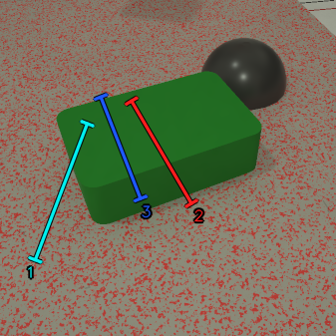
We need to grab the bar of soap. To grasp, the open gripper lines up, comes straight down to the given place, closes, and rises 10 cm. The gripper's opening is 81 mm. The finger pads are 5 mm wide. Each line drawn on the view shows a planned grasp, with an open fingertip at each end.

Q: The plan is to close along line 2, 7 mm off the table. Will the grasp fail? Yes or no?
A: No
